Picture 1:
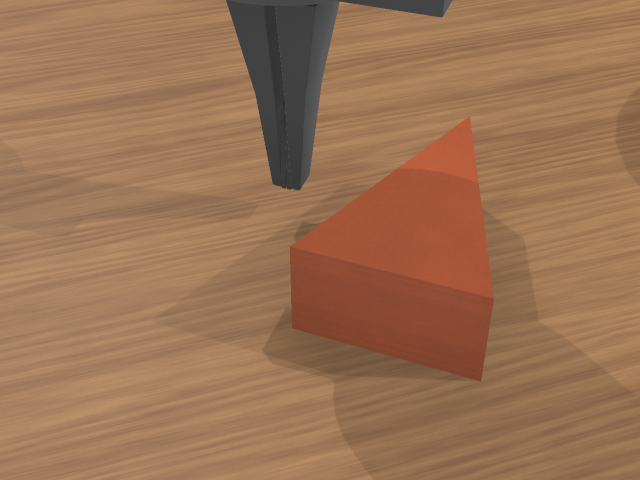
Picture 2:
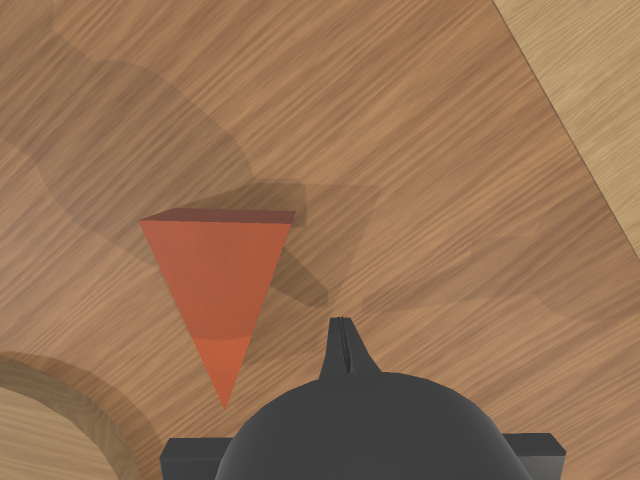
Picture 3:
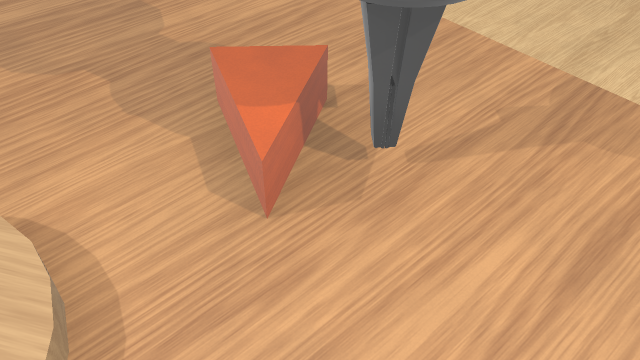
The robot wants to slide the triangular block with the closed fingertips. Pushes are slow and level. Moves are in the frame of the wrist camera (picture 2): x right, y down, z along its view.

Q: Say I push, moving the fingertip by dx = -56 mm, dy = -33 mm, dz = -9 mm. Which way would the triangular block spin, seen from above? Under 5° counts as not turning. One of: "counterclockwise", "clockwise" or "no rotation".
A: counterclockwise
